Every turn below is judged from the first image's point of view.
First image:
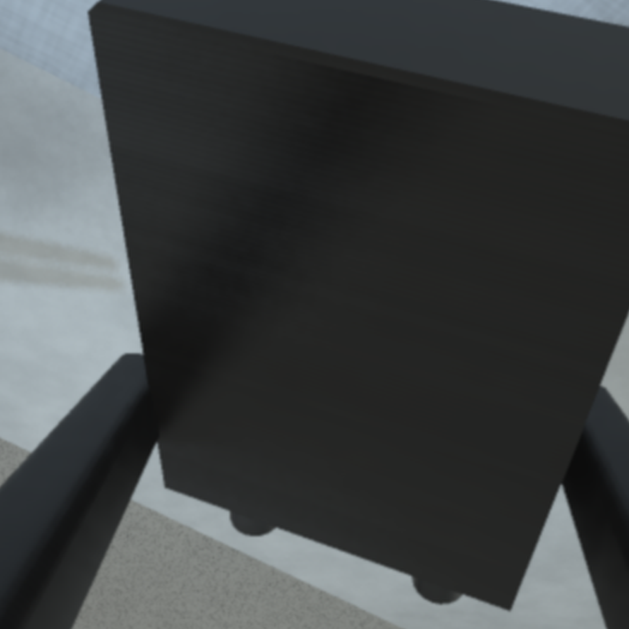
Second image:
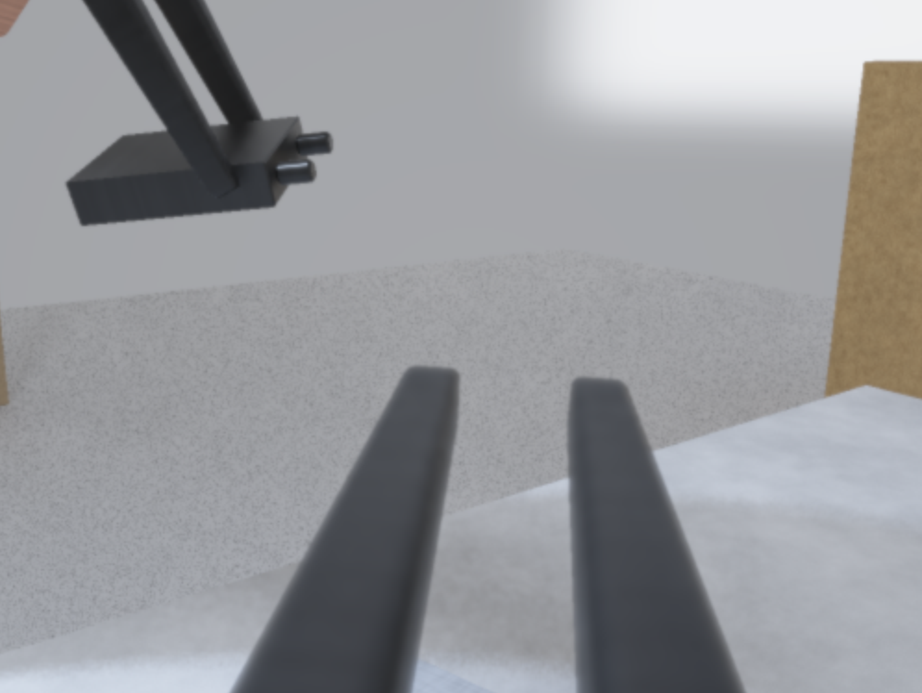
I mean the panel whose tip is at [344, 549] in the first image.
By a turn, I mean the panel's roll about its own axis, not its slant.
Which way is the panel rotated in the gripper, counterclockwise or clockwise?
clockwise
